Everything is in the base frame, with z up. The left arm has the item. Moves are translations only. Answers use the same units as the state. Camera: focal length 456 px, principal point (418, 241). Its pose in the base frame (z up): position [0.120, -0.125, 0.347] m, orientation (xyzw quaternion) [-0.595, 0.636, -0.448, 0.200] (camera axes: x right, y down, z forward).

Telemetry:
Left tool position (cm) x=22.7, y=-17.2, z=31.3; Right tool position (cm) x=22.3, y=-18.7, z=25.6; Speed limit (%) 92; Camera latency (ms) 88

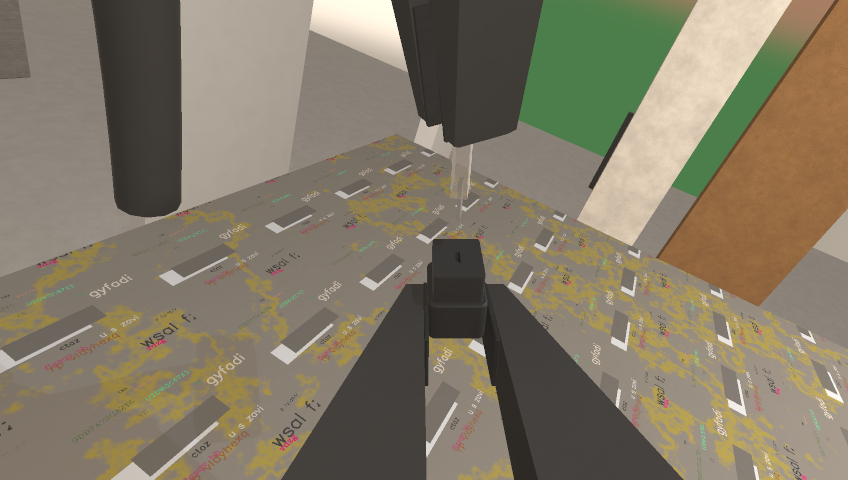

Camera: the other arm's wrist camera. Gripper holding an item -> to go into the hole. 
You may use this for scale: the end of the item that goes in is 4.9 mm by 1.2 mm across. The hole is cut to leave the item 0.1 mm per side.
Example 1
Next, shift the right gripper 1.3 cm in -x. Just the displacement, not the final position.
x=-1.3, y=0.0, z=0.0
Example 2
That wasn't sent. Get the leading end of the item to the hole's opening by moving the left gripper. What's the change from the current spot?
x=-0.7, y=-0.1, z=-1.0
